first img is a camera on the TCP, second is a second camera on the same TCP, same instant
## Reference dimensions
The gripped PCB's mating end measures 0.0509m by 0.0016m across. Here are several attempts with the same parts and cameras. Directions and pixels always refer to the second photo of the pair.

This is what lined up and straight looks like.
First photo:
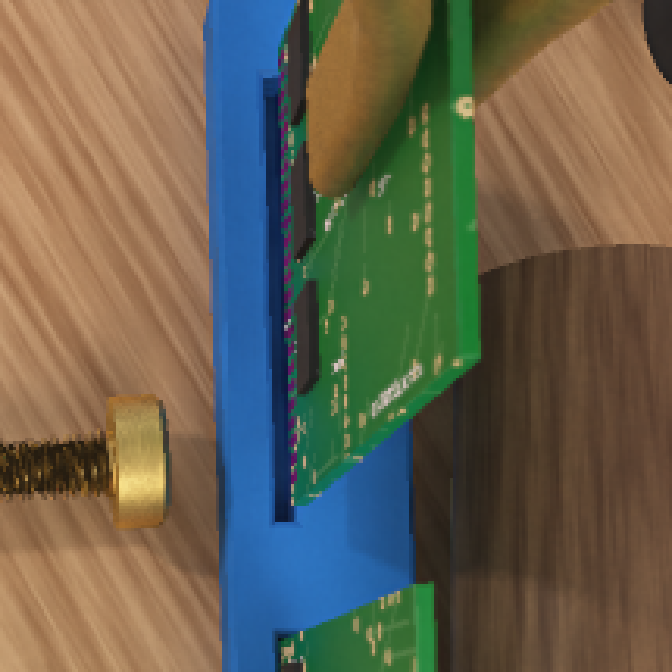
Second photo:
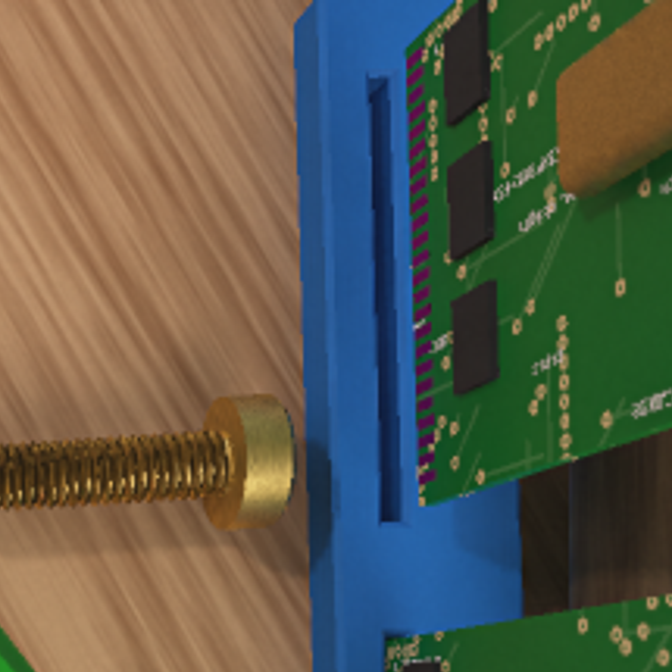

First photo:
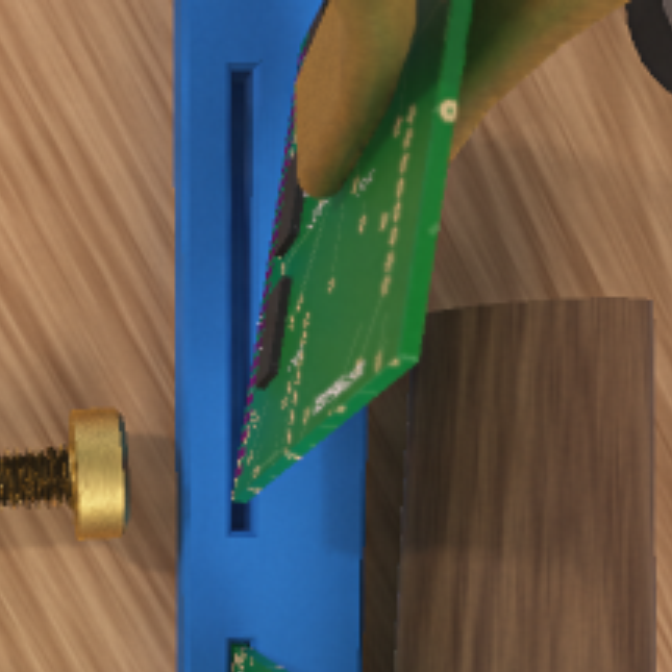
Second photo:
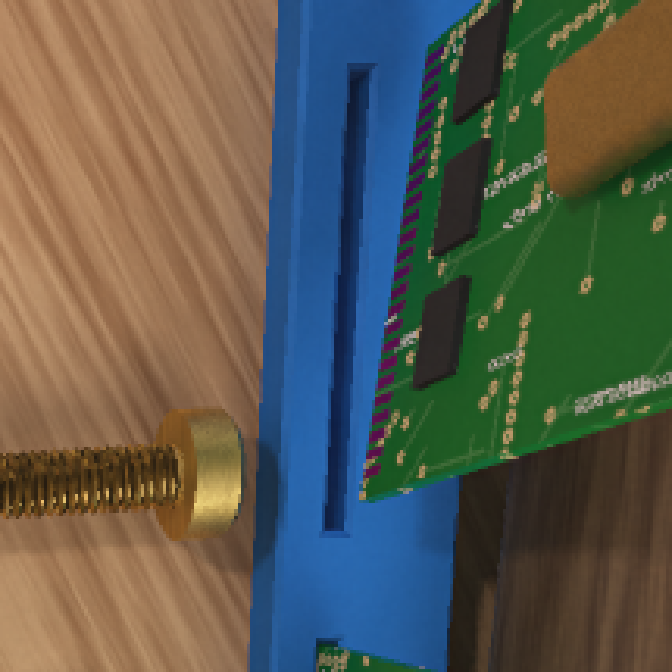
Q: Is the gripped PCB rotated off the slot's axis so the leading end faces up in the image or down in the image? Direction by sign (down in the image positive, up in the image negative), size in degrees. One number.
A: 9.8
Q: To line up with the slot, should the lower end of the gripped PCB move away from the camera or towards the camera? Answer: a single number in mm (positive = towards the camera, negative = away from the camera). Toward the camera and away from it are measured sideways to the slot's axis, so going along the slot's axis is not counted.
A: 3
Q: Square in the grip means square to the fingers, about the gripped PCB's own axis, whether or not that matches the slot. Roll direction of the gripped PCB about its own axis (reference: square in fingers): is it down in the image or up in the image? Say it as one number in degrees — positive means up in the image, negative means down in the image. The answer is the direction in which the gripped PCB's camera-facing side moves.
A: 10.2

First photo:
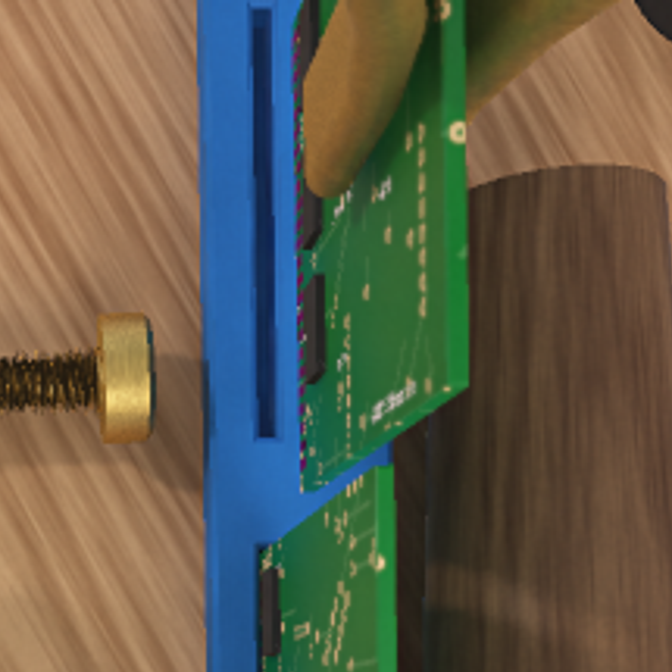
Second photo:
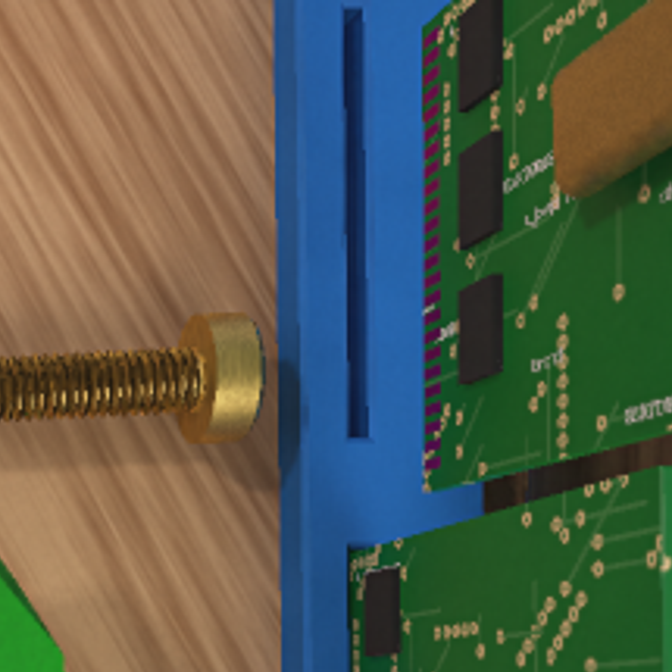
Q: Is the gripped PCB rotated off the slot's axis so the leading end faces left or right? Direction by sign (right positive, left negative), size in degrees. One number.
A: 1.3
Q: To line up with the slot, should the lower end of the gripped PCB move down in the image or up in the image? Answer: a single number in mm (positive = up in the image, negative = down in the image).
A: 9
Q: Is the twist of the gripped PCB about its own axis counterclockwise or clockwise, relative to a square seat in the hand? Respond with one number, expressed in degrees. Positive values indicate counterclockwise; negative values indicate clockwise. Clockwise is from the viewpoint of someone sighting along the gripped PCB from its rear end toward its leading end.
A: 0.0

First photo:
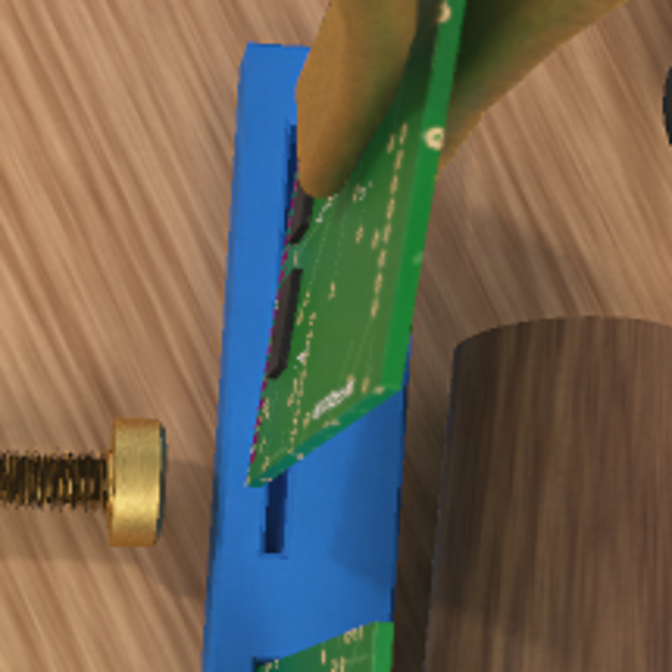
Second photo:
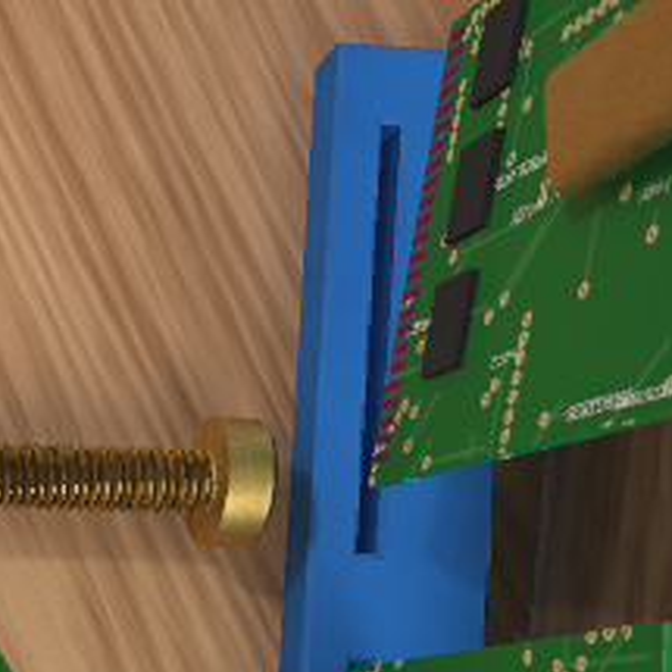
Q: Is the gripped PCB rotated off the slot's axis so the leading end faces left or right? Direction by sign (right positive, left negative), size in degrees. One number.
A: 0.3
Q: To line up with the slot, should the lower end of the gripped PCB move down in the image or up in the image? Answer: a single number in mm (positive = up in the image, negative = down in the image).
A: -5
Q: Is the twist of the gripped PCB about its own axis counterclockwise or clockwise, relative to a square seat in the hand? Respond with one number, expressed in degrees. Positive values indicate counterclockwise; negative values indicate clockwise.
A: -10.3
